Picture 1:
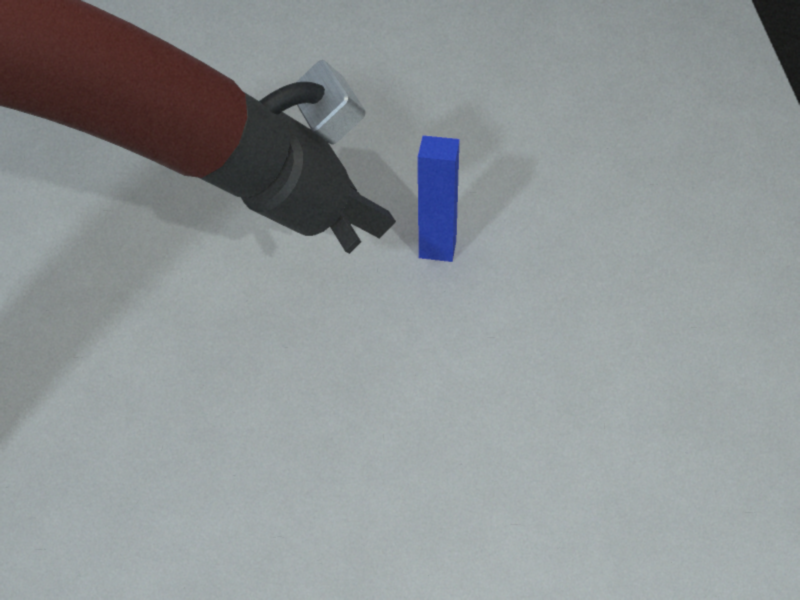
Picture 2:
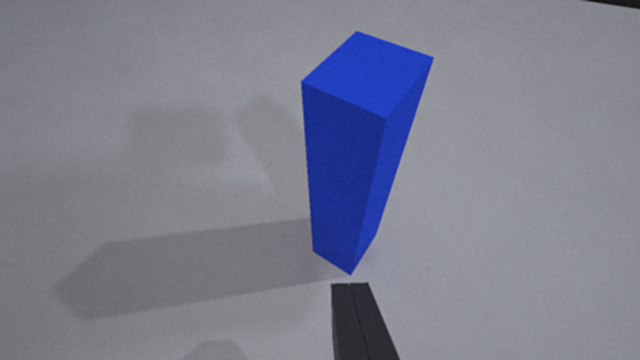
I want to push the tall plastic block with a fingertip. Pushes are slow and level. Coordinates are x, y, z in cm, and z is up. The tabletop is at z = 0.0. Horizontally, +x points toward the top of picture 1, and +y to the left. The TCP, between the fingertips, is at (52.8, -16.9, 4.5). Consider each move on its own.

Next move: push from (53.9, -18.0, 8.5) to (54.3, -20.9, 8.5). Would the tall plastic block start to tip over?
Yes.

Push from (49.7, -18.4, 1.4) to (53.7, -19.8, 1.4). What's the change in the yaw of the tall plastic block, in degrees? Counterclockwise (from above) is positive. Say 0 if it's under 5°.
-26

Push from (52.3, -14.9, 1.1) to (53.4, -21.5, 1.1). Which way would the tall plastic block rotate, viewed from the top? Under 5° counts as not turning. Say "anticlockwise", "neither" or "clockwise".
anticlockwise
